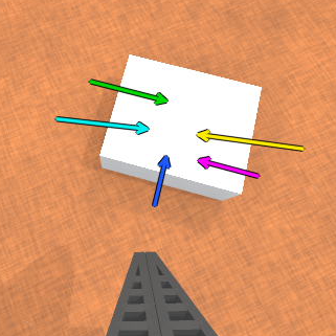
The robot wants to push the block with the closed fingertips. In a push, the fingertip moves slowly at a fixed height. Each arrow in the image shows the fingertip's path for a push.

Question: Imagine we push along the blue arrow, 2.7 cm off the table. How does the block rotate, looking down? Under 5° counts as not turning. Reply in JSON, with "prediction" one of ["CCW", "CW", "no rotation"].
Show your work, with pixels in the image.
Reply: The push goes from (154, 205) to (166, 157).
In the image, it goes mostly up.
The center of mass is at (177, 129). Projected to the push's height, it's at (179, 125).
The push's line passes through the center of mass.
Pushing up, through the center of mass, slides it with almost no turn.
Answer: {"prediction": "no rotation"}
